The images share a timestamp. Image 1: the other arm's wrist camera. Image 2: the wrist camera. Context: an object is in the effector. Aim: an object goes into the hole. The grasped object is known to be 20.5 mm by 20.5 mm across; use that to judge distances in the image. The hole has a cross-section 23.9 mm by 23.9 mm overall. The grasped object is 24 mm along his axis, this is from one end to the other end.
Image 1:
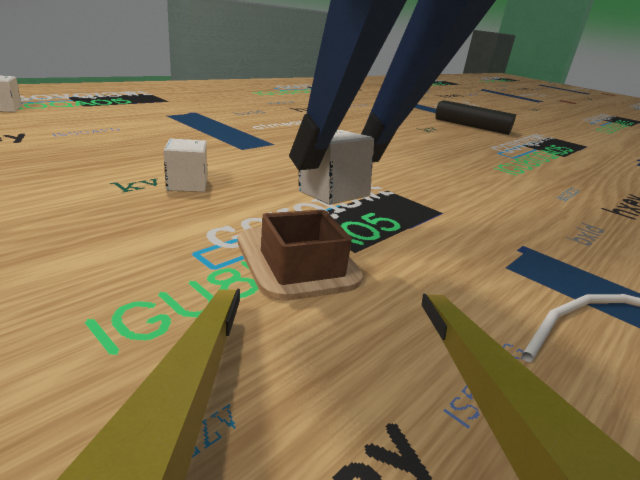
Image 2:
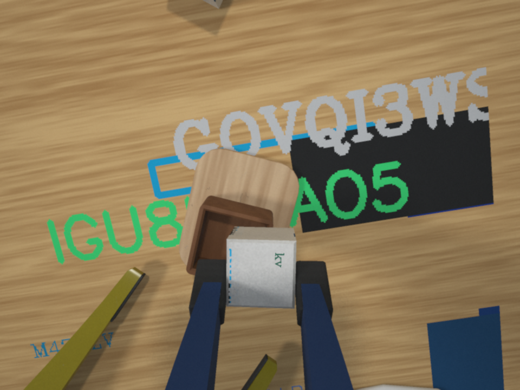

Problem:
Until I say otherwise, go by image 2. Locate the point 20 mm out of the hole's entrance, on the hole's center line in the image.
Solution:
[223, 268]
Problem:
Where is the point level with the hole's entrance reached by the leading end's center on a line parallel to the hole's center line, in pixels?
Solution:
[264, 245]
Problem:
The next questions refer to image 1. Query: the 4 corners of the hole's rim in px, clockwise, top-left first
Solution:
[268, 215], [322, 211], [345, 237], [286, 243]
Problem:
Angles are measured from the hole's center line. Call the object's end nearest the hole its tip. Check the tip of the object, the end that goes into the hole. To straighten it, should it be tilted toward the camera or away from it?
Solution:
Away from it
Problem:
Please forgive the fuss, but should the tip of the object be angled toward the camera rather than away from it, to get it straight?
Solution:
No
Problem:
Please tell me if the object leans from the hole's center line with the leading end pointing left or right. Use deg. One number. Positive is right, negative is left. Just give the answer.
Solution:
5
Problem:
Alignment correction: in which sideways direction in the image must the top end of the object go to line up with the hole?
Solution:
Right
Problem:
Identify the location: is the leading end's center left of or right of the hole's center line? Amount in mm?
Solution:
Right, 9.6 mm
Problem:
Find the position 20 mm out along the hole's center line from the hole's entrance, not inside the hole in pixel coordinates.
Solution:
[310, 178]
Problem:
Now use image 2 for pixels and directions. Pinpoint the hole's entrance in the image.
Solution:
[229, 247]
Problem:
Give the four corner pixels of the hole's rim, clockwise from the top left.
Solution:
[205, 210], [267, 226], [252, 283], [192, 269]
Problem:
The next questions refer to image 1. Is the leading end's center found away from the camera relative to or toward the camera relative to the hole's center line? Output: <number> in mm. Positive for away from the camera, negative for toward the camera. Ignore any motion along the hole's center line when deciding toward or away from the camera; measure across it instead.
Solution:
9.2
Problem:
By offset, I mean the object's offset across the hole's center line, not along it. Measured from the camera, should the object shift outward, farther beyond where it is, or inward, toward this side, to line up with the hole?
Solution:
Inward
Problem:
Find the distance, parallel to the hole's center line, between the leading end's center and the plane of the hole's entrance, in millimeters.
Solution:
11.0 mm
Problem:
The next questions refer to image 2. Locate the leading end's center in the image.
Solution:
[263, 255]
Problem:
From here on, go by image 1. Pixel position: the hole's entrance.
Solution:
[305, 226]
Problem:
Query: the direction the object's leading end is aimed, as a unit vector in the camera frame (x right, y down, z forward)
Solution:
[-0.02, 0.92, 0.39]
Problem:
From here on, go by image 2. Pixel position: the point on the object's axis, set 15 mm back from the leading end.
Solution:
[261, 267]
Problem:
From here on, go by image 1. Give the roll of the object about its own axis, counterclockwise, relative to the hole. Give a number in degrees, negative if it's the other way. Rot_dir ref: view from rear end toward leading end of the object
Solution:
13
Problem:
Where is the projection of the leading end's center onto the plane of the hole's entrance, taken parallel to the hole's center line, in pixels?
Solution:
[330, 219]
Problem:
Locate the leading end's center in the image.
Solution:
[334, 194]
